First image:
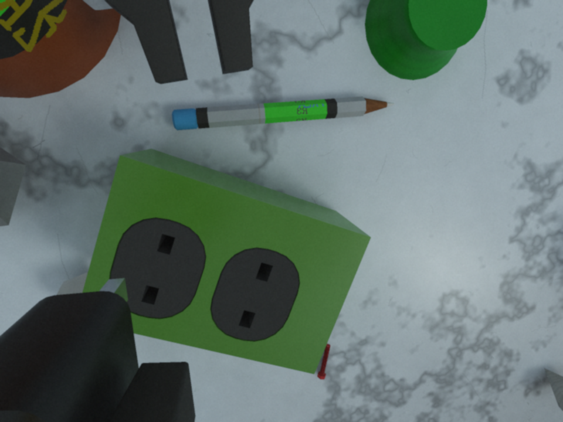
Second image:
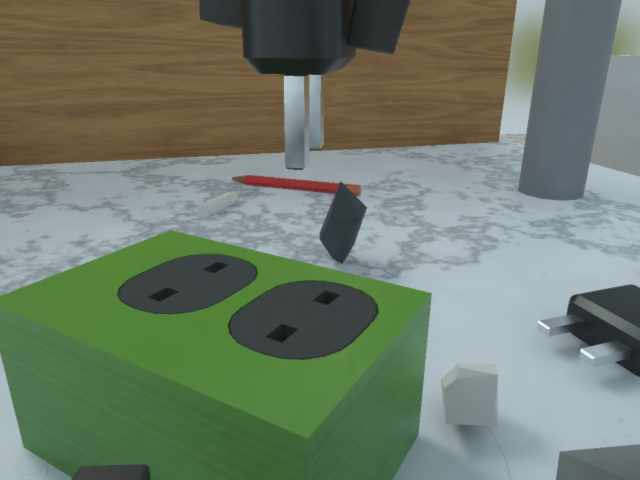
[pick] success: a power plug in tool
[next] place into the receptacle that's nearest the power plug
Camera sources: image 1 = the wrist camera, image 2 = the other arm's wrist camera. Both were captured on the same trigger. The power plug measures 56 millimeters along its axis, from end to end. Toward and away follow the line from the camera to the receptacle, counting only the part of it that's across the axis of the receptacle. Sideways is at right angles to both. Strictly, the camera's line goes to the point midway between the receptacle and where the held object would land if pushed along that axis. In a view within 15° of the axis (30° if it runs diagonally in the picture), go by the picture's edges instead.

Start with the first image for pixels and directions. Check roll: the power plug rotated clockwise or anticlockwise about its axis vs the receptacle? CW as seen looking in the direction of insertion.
anticlockwise

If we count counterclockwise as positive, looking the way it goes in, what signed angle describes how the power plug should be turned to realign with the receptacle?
-21.8°

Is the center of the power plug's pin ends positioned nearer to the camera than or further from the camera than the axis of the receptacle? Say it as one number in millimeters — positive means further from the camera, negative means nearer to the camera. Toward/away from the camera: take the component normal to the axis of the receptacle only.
-0.5

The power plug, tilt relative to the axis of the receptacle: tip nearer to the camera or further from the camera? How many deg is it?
0.0 degrees
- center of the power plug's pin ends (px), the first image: (124, 325)
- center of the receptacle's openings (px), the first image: (158, 270)
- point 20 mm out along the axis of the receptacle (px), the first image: (145, 293)
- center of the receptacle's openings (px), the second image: (305, 314)
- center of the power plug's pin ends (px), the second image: (306, 156)
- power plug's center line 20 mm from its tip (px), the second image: (306, 65)
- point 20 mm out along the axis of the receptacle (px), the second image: (305, 242)
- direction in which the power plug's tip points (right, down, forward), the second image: [-0.01, 0.94, 0.35]
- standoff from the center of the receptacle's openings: 41.6 mm
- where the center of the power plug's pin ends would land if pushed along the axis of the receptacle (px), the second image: (306, 315)
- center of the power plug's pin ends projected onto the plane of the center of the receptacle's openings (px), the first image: (156, 268)

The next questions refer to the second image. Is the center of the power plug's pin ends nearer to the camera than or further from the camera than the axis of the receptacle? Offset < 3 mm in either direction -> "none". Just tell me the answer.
none
